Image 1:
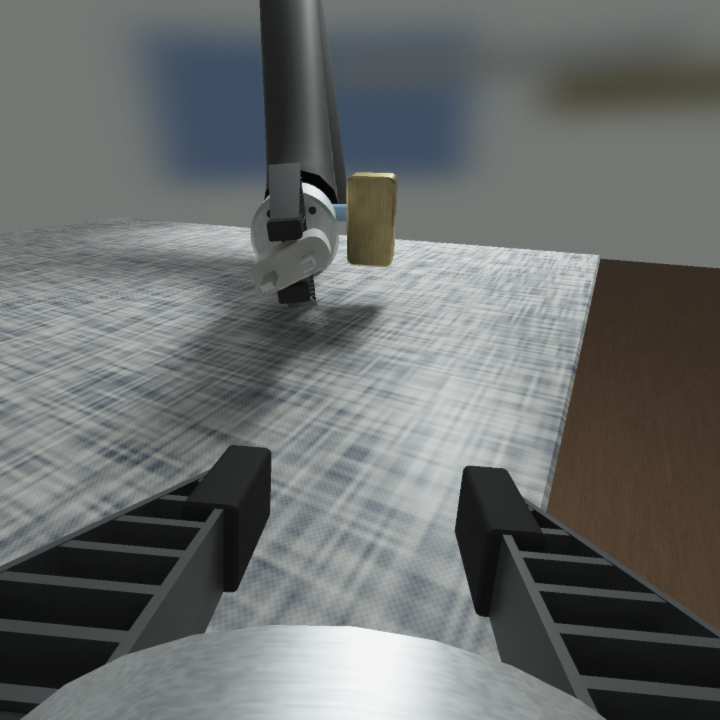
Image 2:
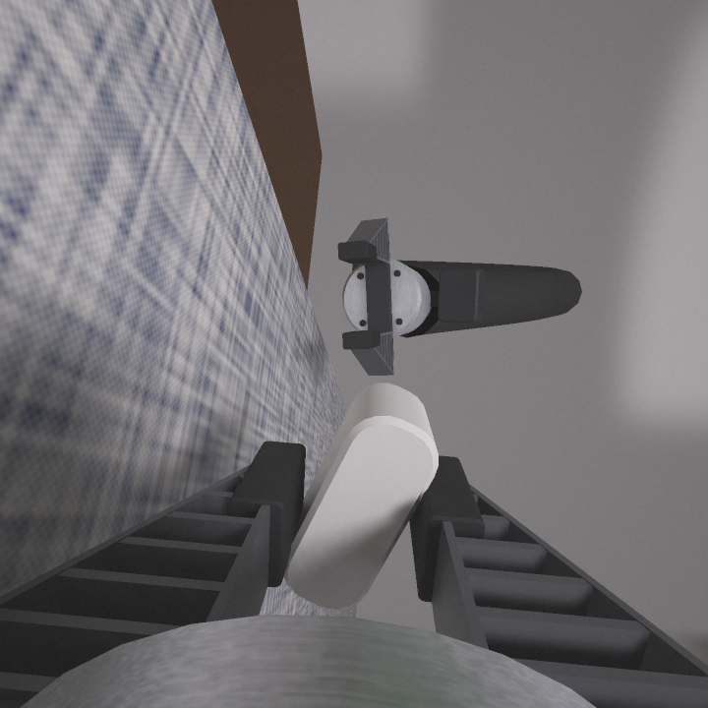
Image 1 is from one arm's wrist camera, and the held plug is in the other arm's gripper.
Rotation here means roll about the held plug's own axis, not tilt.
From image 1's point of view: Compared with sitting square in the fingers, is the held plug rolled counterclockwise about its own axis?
Yes
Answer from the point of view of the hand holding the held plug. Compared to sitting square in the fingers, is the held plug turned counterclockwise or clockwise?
Clockwise
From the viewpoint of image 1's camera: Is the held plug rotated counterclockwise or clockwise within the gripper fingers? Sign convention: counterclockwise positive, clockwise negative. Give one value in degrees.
21
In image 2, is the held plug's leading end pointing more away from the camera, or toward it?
Away
